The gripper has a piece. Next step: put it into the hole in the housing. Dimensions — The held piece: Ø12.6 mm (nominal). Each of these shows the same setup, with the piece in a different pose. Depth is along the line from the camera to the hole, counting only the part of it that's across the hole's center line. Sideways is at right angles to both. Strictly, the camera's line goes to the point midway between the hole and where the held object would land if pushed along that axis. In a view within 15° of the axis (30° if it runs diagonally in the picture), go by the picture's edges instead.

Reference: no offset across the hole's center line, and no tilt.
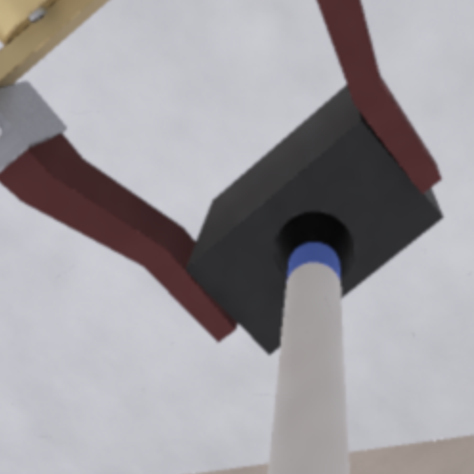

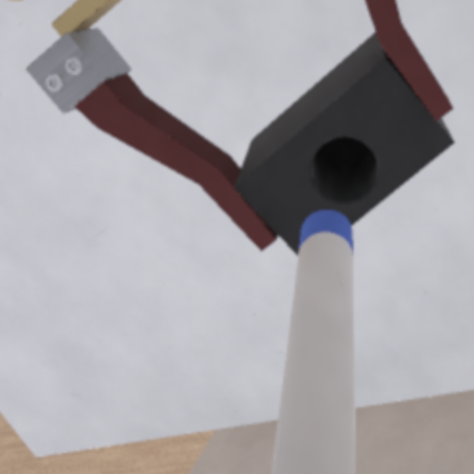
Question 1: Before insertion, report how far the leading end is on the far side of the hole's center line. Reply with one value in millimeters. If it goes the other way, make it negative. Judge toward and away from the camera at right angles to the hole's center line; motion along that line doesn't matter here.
-0.6
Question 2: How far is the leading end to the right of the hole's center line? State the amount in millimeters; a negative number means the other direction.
-4.8
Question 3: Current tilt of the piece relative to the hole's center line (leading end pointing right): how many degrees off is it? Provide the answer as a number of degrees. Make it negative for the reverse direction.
1
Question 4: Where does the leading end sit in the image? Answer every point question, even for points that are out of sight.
(327, 232)
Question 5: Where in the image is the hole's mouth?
(344, 170)
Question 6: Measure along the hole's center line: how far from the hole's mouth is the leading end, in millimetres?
58.9 mm

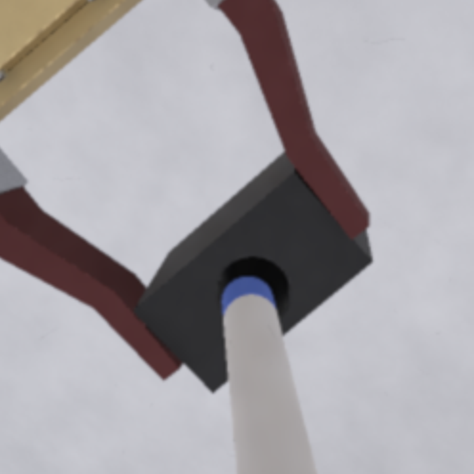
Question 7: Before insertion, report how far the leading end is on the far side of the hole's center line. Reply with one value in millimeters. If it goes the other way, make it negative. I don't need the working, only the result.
-5.9
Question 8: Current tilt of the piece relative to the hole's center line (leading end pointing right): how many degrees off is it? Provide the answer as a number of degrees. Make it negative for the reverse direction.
-7
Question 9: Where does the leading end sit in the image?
(247, 299)
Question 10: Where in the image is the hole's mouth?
(253, 292)
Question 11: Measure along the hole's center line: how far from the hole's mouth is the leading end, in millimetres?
24.6 mm

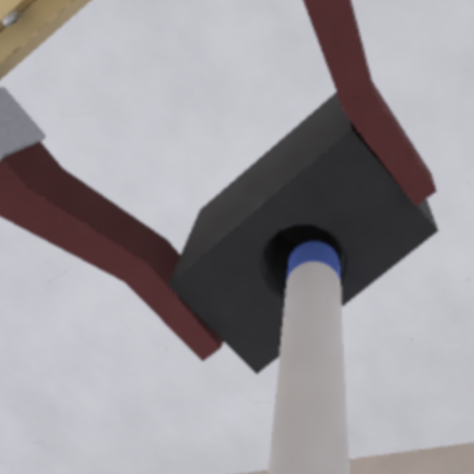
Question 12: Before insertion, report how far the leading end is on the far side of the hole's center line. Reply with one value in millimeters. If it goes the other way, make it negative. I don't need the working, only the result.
-0.2
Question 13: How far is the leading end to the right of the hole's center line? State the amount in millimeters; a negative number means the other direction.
2.7
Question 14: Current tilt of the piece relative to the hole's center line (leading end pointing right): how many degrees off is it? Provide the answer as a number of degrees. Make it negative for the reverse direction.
0
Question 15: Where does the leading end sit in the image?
(314, 264)
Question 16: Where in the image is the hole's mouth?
(303, 264)
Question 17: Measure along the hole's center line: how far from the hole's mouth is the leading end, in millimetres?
0.2 mm

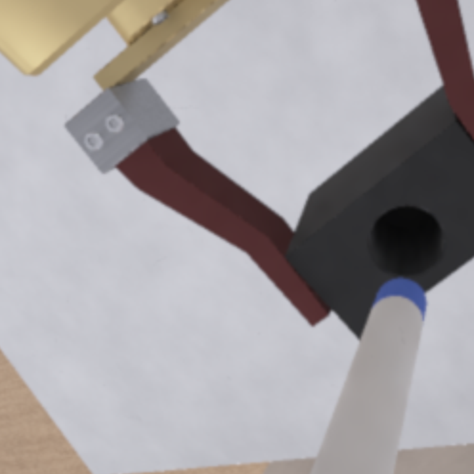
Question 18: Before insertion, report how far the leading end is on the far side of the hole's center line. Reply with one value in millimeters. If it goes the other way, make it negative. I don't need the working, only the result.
6.3
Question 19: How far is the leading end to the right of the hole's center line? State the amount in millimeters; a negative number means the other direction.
-0.7
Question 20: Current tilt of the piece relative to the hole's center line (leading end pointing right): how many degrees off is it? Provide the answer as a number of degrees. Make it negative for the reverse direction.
4
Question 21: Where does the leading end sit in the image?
(401, 301)
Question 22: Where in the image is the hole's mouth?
(406, 242)
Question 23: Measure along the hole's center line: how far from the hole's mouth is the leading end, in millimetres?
26.6 mm

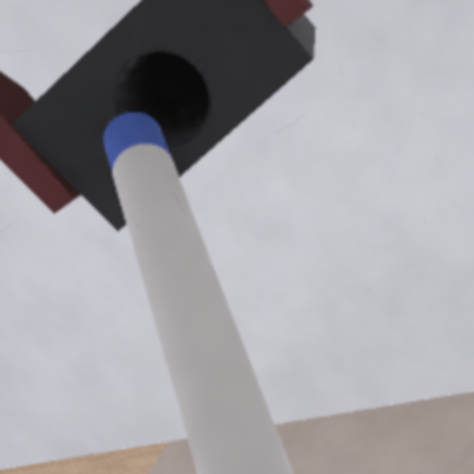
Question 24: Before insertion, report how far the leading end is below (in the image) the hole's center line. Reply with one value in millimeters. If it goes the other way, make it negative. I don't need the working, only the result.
7.6
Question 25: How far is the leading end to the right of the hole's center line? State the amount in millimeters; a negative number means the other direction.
-6.8
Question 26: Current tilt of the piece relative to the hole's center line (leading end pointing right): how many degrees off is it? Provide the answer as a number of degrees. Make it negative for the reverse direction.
-18
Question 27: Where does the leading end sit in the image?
(132, 136)
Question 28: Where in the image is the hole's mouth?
(162, 99)
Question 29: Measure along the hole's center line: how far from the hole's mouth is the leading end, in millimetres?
Can't tell exactly from nearly end-on: about 0 to 11 mm. A look from the side would help.

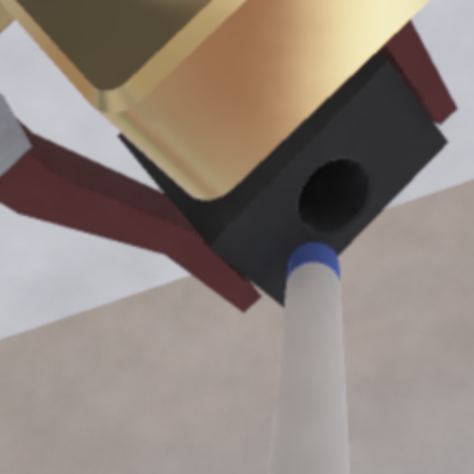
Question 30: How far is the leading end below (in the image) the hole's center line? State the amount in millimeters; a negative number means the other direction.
15.7
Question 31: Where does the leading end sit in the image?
(314, 265)
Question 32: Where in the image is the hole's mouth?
(335, 197)
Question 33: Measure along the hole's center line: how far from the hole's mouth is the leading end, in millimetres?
4.9 mm

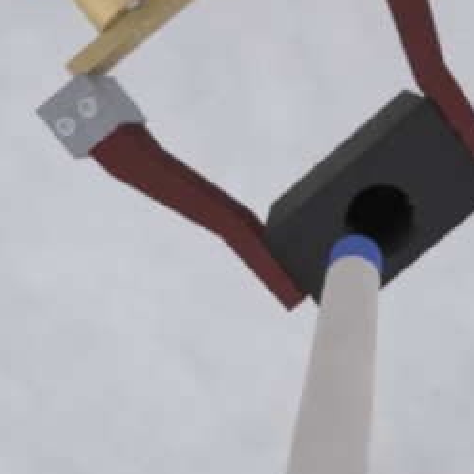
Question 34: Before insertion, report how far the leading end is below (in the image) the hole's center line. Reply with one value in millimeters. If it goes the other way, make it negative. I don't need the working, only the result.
3.7
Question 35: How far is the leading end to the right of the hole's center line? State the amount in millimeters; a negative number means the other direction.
-8.2
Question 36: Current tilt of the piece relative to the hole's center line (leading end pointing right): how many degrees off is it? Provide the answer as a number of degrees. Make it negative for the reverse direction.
5
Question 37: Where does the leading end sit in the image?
(356, 257)
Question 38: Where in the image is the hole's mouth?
(381, 220)
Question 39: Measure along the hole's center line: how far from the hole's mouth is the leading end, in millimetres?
Can't tell exactly from nearly end-on: about 15 to 41 mm. A look from the side would help.
